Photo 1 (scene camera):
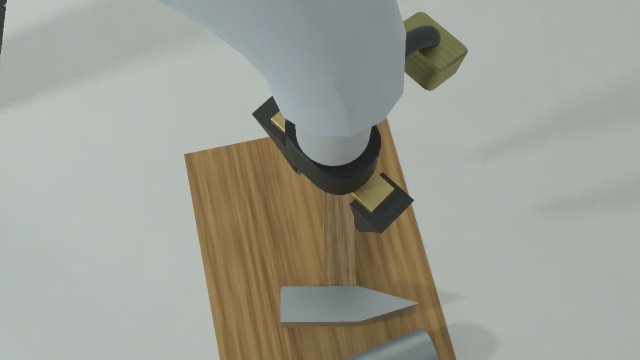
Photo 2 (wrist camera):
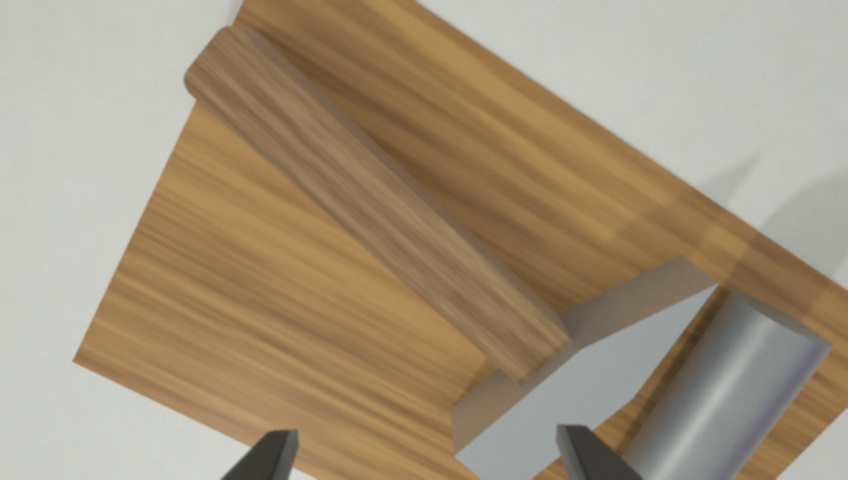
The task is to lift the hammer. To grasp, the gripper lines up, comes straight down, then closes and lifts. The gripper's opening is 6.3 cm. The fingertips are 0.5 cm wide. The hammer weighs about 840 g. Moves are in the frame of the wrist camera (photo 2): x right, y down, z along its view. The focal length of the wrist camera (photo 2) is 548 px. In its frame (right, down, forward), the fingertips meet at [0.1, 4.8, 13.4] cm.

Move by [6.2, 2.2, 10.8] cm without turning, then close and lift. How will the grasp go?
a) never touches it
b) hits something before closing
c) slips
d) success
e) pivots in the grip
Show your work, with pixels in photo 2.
Open fingertips: [495, 398] and [638, 396]
Their height above the table: 1.3 cm
Way in: a finger hits the hammer at [497, 429].
Answer: b
